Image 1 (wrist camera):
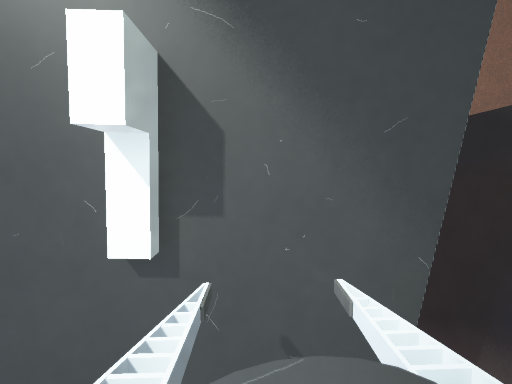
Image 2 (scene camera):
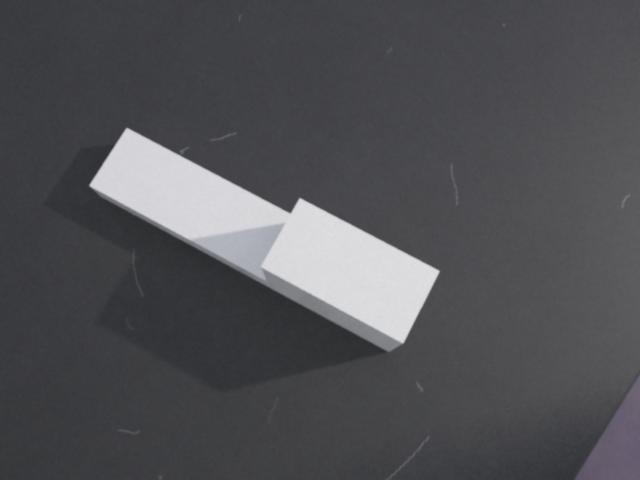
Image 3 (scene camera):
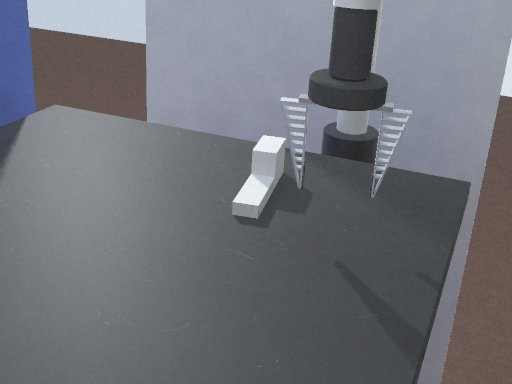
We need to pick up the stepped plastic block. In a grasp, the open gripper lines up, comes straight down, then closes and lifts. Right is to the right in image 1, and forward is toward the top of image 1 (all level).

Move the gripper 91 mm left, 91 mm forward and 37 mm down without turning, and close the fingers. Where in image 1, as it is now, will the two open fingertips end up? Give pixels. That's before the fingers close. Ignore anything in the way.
(95, 146) and (198, 144)

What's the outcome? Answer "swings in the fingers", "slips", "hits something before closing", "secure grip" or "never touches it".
secure grip
